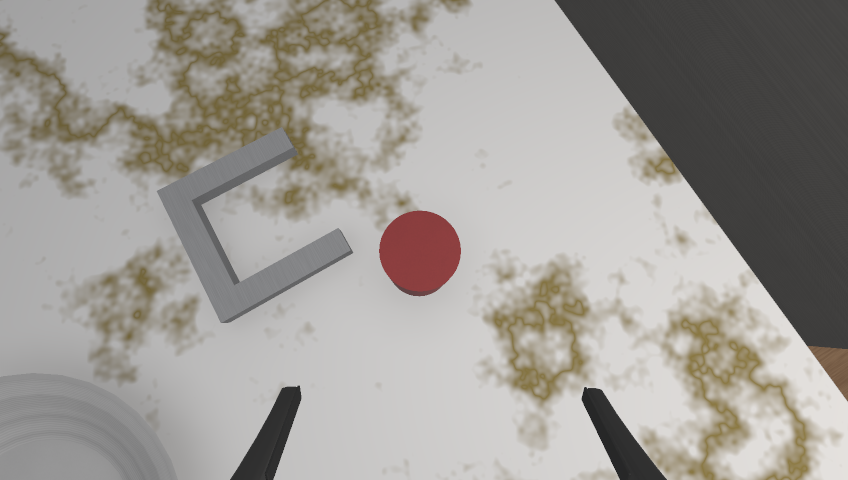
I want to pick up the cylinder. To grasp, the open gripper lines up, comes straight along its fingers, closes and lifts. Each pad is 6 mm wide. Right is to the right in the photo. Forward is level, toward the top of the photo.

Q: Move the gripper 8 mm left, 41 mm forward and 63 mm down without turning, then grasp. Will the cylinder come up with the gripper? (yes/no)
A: no

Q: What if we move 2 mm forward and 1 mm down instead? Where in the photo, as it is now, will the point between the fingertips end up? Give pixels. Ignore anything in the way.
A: (442, 386)

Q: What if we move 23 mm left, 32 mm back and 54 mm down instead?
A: (387, 442)

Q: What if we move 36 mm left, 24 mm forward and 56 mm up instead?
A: (296, 329)

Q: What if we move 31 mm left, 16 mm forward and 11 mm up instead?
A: (349, 347)

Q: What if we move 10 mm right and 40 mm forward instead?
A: (468, 278)

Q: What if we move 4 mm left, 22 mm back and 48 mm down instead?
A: (426, 422)

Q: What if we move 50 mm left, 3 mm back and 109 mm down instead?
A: (350, 361)
